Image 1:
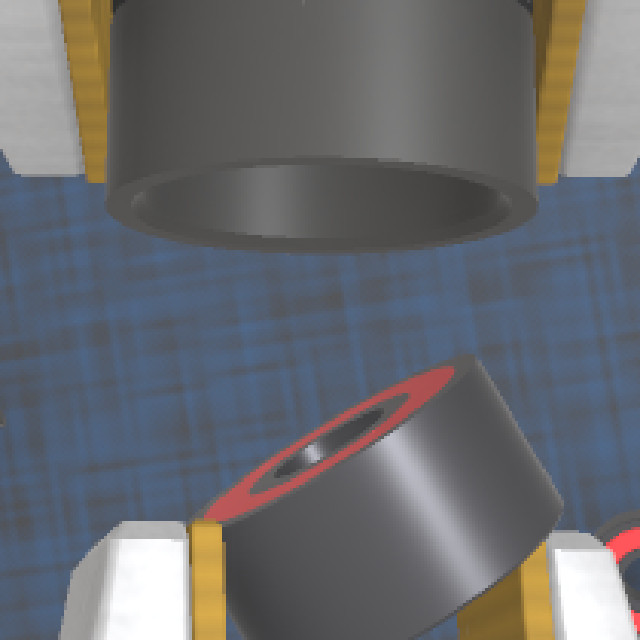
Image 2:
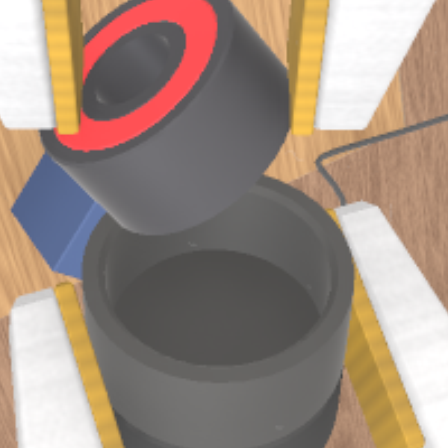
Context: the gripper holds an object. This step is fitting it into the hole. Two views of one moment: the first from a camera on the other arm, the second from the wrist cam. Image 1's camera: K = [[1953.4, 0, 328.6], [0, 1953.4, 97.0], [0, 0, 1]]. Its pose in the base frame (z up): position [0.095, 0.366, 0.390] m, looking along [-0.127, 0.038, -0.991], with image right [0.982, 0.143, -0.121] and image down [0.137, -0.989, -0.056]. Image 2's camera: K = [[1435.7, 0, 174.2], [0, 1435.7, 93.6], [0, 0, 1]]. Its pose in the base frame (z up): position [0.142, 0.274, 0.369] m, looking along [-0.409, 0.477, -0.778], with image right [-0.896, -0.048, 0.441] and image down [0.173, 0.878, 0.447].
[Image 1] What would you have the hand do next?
Swing the object's back end 31 deg left and 15 deg toward the camera, pivoting on its leading end. Shift the object 0.6 mm left and 5.0 mm toward the camera. Then slide it straight in.
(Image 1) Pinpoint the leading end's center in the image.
[329, 443]
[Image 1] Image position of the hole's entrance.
[321, 210]
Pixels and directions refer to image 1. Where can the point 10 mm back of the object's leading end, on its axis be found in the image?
[405, 571]
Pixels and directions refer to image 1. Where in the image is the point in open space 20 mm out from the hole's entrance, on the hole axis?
[320, 515]
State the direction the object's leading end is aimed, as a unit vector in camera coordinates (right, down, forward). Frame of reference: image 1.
[-0.51, -0.86, 0.02]
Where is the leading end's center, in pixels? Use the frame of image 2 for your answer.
[197, 140]
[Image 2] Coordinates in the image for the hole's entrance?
[217, 268]
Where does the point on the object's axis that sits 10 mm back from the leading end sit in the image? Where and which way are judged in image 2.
[140, 78]
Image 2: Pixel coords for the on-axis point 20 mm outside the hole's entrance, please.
[221, 137]
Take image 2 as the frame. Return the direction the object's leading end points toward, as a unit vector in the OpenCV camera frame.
[0.56, 0.62, 0.55]
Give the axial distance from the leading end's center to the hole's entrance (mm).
14.9
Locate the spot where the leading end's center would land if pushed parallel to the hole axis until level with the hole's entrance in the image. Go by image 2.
[196, 235]
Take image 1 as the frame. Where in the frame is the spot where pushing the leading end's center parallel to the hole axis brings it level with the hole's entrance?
[329, 227]
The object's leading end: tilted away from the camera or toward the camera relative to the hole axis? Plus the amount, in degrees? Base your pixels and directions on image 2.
1 deg toward
